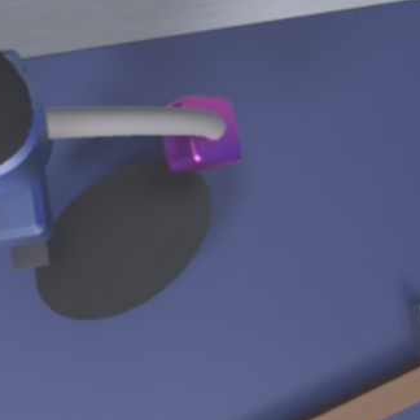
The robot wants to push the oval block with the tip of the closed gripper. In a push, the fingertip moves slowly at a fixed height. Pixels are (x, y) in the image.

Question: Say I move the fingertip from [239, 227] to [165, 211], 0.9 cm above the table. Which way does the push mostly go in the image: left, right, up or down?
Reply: left

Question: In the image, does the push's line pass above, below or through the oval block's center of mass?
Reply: Above it

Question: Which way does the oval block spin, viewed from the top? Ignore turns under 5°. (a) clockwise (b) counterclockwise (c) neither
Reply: b
